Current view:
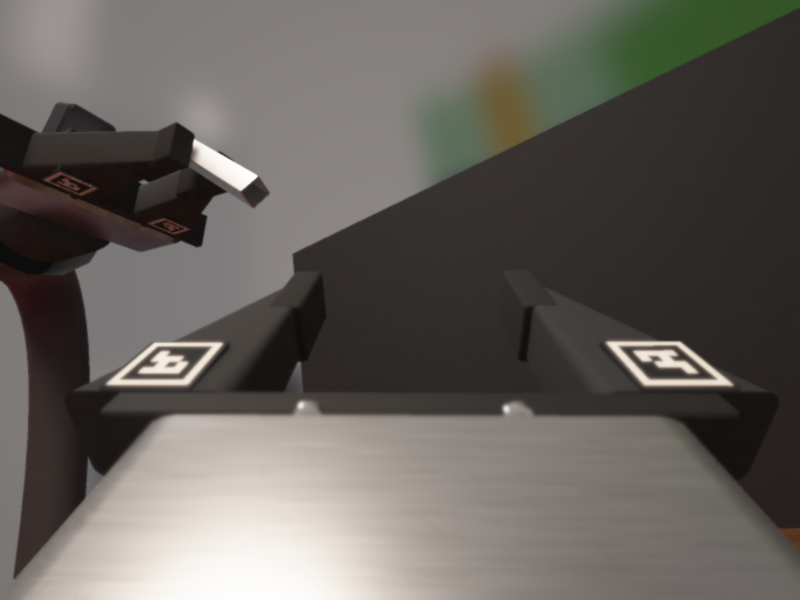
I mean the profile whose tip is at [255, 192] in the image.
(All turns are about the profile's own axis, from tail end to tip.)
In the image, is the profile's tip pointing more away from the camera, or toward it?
Toward

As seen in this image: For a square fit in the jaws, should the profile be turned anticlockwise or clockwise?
Anticlockwise

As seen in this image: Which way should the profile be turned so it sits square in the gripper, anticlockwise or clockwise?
Anticlockwise
